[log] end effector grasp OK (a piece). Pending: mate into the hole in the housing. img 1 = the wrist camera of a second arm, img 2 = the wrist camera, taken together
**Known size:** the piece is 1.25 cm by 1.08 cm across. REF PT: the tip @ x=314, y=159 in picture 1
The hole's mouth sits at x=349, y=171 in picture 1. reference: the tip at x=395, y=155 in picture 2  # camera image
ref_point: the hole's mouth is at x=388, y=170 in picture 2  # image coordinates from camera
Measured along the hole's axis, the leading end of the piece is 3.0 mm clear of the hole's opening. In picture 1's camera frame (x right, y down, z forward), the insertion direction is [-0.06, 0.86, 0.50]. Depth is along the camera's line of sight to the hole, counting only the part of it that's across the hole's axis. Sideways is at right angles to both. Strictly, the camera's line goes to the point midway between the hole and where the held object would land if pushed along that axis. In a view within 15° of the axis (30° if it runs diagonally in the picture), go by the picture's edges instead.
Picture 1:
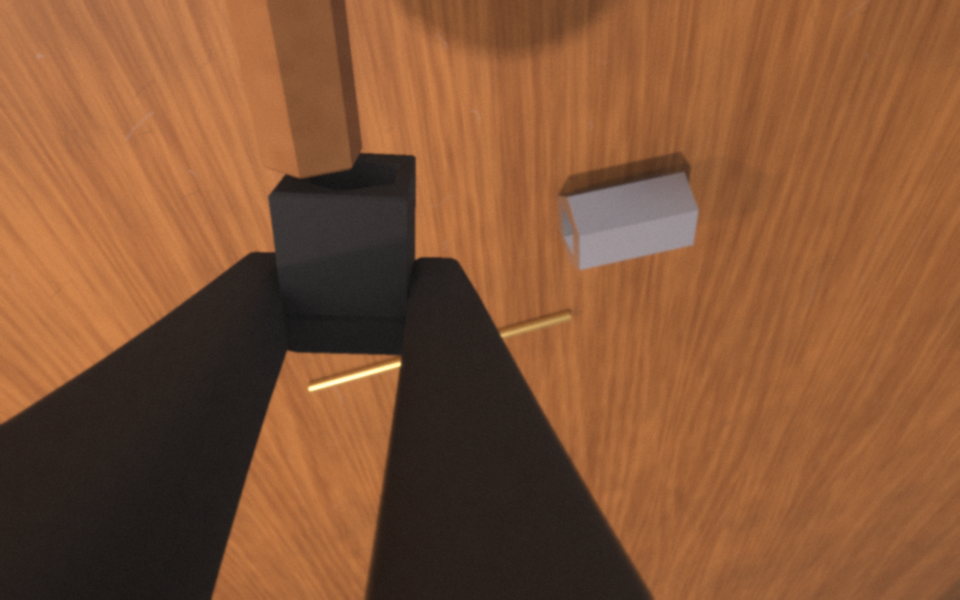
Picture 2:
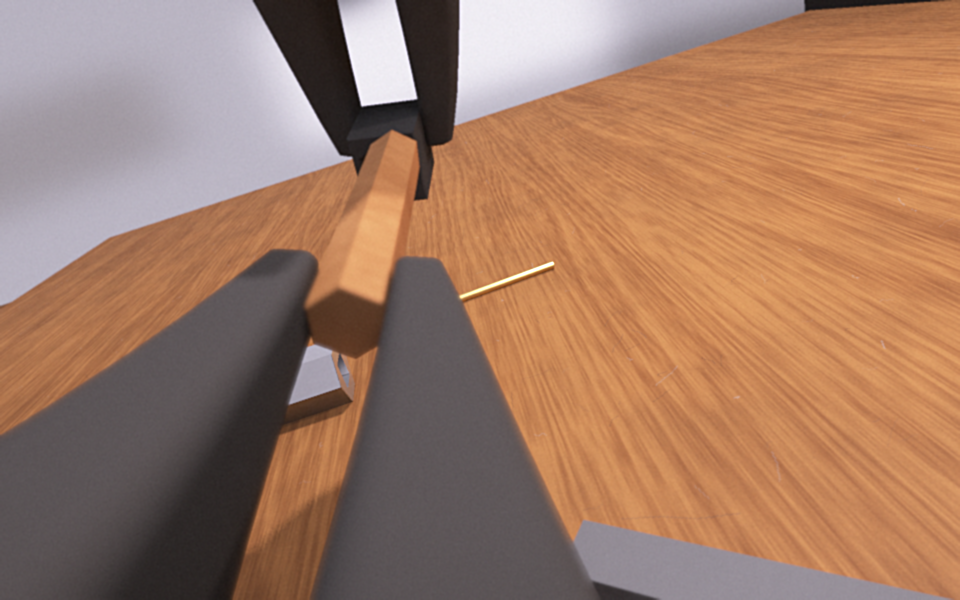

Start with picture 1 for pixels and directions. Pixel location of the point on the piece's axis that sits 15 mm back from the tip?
x=292, y=28
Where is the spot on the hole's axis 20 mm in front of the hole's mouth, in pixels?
x=340, y=5
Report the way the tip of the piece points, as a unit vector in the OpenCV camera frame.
[0.00, 0.81, 0.58]
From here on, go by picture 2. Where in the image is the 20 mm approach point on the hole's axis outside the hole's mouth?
x=375, y=209
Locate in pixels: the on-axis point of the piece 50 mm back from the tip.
x=368, y=250
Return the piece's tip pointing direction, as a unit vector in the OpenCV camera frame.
[-0.03, -0.53, 0.85]
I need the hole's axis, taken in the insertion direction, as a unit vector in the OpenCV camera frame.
[0.02, -0.61, 0.79]
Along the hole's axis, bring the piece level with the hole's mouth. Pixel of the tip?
x=397, y=150
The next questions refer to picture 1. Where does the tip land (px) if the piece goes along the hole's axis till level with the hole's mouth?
x=316, y=182
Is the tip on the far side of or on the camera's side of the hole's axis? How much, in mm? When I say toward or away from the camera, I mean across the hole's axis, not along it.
camera's side, 4.3 mm
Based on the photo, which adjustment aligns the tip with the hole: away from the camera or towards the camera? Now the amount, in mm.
away, 4.3 mm
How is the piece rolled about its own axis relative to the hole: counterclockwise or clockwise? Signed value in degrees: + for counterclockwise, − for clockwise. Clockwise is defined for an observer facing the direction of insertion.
-4.0
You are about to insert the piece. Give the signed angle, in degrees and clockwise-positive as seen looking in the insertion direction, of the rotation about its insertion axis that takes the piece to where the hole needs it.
-4.0°
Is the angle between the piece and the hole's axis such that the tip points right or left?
right
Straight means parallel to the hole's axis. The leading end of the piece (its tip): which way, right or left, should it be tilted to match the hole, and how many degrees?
Left, 4.3°
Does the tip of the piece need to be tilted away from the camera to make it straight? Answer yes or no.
no
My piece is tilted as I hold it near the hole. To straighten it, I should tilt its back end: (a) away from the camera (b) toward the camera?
a
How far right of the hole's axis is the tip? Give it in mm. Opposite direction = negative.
-4.3
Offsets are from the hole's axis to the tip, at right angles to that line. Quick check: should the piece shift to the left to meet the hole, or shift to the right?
It should shift to the right.
